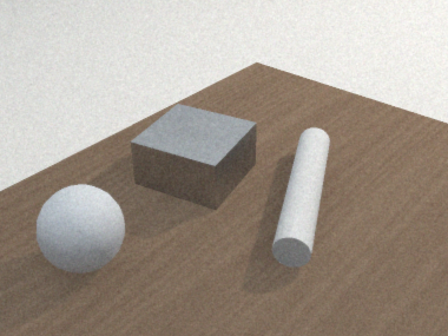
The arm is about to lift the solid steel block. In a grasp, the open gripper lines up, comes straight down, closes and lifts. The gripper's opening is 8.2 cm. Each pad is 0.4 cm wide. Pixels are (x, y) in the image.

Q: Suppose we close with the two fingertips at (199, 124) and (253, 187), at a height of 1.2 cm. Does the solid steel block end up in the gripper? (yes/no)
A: no
